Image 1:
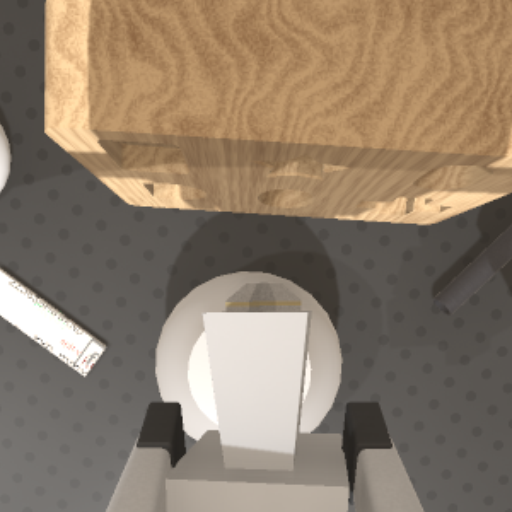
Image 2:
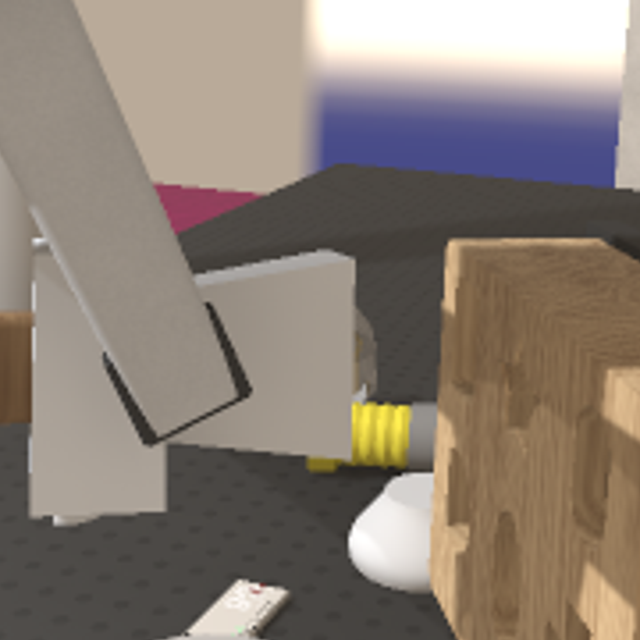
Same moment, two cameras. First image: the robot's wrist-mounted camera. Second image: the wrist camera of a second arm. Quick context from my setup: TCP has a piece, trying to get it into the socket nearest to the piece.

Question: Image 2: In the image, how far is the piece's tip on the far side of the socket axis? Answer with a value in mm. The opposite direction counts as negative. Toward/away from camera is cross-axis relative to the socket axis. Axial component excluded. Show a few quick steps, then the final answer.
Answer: Image 2: tip at [371, 348], socket at [517, 397]
Image 1: tip at [264, 283], socket at [299, 168]
Let g be the gap along the axis, d the offset away from image 2's camera, and s the offset downward in image 2
s ≈ -10.1 mm
In image 2 it looks 25.9 mm out along the axis: 0.95 g + 0.33 d + 0.01 s = 25.9
In image 1 it looks -5.7 mm across the axis (right is positive): -0.97 d + 0.26 s = -5.7
Solving: g = 26.3 mm, d = 3.2 mm
Answer: 3.2

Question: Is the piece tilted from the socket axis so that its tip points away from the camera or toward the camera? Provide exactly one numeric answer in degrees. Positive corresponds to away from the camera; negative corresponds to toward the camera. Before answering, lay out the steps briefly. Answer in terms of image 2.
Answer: If it were straight, the piece would be seen about 78° from end-on
It's seen about 74° from end-on
Its back end leans 78 - 74 = 4° toward the camera, so its tip points away from the camera
Answer: 4

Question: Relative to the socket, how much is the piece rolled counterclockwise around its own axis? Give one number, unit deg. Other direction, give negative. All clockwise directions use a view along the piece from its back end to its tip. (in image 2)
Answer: 9

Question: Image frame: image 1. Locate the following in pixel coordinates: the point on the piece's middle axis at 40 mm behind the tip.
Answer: [264, 461]

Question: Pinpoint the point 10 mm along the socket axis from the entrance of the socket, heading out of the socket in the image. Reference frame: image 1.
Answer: [295, 214]

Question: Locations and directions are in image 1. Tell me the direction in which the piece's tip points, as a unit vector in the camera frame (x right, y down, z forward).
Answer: [-0.01, -0.99, -0.13]

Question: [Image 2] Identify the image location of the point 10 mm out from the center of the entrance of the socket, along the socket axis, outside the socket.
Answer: [465, 400]

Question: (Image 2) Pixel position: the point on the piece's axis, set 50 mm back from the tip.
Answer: [79, 363]

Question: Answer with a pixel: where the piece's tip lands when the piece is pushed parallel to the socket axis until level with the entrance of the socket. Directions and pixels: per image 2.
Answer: [509, 343]

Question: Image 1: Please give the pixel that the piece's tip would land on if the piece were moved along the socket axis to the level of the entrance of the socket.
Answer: [273, 156]

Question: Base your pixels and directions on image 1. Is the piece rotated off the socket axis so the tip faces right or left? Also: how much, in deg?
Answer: Left, 4°

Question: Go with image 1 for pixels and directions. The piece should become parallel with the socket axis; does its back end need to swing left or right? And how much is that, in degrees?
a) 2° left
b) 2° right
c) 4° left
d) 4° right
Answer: c

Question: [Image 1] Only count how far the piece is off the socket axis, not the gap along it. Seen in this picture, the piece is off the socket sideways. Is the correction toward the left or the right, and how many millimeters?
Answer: Toward the right, 5.9 mm
